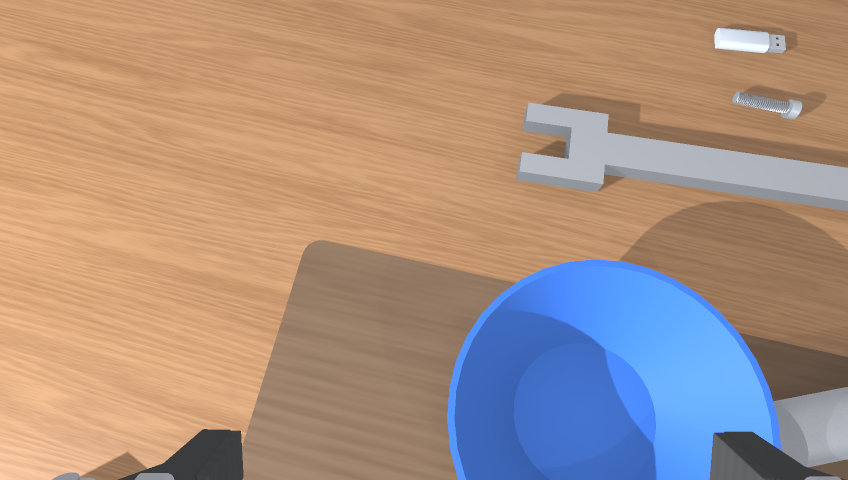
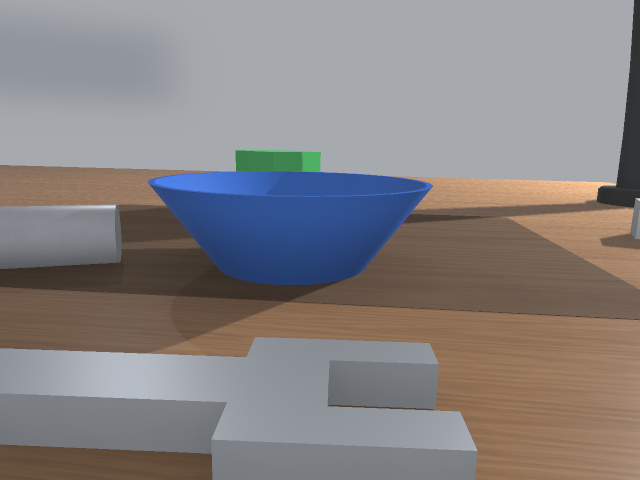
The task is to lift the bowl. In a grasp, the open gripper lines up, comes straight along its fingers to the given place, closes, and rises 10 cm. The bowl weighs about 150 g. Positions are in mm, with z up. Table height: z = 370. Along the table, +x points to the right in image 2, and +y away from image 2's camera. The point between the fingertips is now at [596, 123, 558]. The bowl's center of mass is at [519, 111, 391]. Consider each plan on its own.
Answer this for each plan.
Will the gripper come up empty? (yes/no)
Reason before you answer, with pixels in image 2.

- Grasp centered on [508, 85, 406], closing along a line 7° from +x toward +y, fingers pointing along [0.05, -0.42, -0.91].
Open fingertips: [167, 209] and [365, 209]
Their height above the table: 36 mm
Way in: a finger hits the bowl at [156, 182].
Answer: yes

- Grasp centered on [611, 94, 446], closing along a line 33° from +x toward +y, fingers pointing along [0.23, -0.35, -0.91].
Open fingertips: [389, 135] and [522, 139]
Their height above the table: 76 mm
Way in: clear.
Between the pads: nothing. They close 26 mm short of it.
Answer: yes
